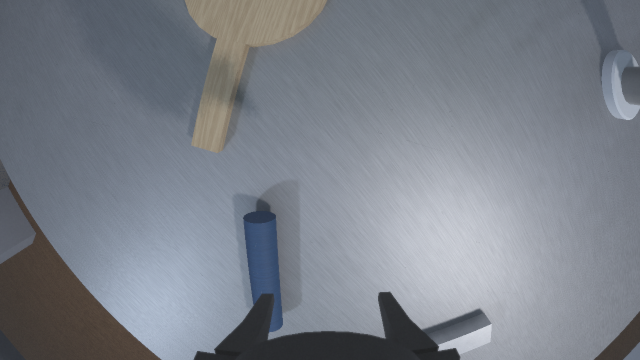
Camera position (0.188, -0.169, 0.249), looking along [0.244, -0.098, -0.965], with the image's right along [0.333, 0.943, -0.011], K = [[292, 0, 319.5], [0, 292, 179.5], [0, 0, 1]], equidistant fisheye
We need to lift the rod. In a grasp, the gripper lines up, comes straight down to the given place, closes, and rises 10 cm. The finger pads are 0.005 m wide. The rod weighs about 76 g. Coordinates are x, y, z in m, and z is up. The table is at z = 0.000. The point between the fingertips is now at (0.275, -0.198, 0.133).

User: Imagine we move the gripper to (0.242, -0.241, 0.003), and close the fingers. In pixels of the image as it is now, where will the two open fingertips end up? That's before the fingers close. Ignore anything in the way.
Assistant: (239, 189) and (296, 188)

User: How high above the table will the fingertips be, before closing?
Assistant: 0.003 m

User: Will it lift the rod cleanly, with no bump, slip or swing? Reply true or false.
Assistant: false
